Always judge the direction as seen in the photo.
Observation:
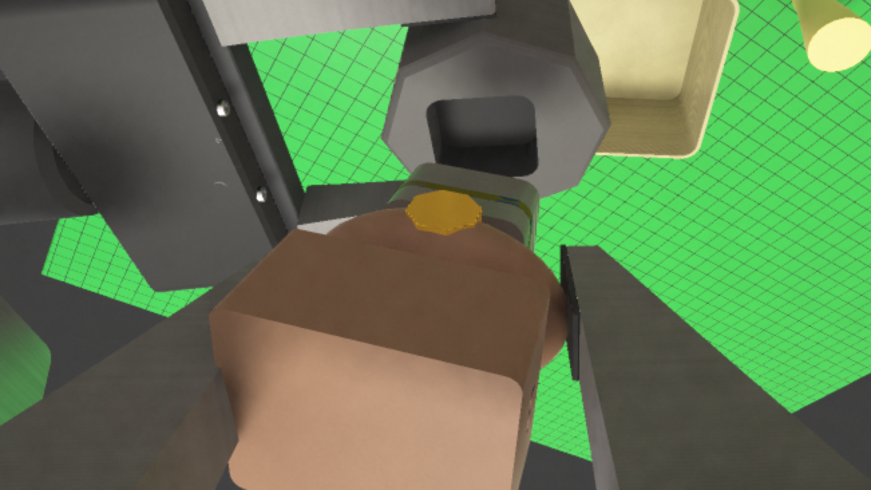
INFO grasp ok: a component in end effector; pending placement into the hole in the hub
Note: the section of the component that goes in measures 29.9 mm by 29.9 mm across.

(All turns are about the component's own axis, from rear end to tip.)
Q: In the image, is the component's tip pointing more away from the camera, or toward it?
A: away

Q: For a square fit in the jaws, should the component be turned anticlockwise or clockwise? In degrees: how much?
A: 6.1 degrees anticlockwise
